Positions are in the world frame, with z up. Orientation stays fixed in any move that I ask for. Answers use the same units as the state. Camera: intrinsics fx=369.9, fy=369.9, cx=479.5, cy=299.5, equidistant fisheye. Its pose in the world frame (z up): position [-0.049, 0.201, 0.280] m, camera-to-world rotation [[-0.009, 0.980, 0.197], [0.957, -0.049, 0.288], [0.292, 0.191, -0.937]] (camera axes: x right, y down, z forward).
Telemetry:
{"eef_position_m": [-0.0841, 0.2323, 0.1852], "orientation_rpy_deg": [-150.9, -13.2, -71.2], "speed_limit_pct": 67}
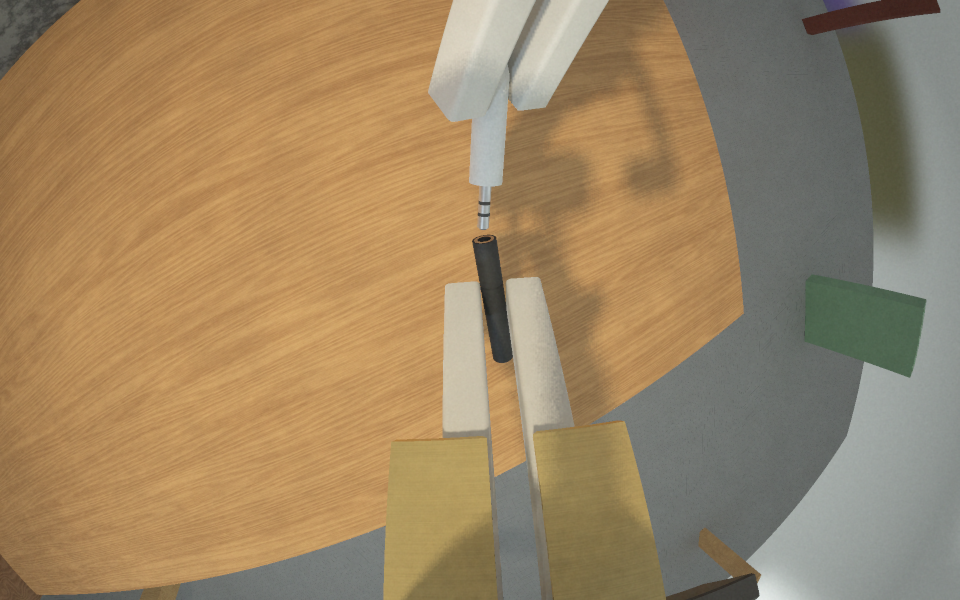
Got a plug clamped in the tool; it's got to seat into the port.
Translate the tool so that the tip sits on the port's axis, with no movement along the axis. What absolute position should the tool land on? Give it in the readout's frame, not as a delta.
[-0.0841, 0.2321, 0.1852]
